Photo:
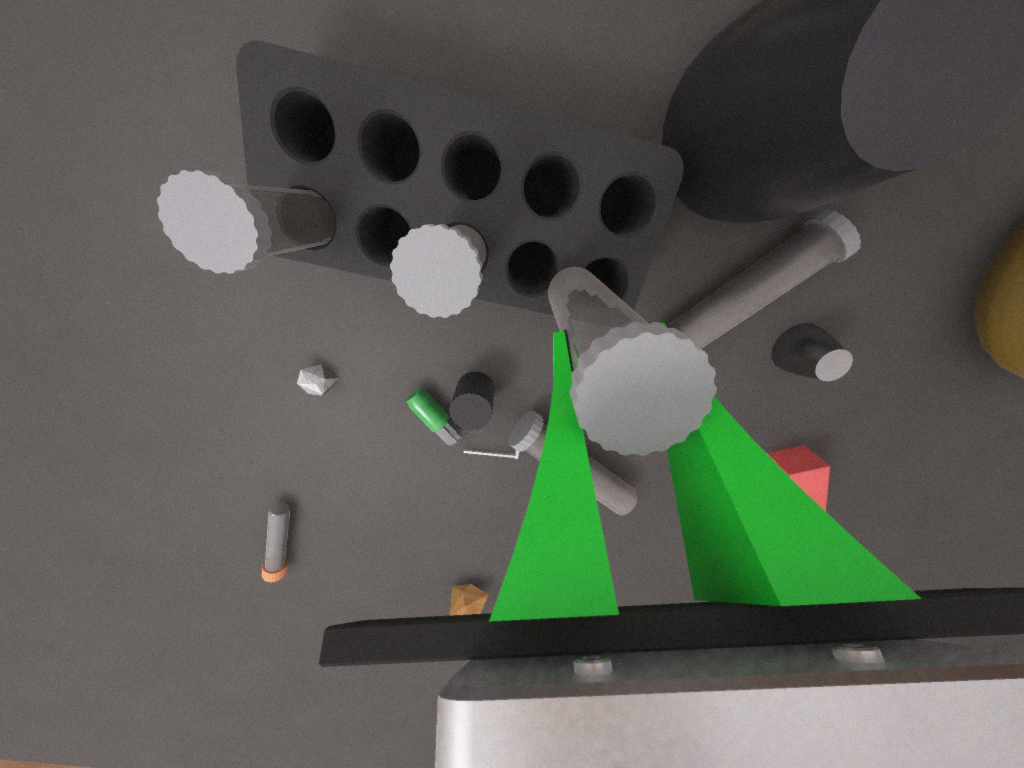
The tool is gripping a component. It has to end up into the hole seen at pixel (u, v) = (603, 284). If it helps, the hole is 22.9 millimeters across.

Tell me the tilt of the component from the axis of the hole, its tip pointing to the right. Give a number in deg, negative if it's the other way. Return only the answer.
0
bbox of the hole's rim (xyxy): [578, 258, 628, 309]
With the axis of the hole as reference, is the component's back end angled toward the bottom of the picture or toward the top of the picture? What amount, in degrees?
0°
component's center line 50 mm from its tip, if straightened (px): x=595, y=325
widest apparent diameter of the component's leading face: 47 px
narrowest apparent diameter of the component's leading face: 43 px
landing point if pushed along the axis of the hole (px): x=570, y=289
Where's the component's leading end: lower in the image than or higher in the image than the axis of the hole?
lower
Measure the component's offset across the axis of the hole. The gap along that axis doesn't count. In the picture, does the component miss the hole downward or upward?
It misses downward in the picture.
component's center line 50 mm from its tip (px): x=595, y=325
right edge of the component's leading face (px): x=595, y=292
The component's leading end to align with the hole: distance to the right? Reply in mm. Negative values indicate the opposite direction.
15
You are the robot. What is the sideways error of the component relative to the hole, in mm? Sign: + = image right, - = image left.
-15 mm
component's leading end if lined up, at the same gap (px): x=606, y=287
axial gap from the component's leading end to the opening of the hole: 7 mm
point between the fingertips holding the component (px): x=605, y=335
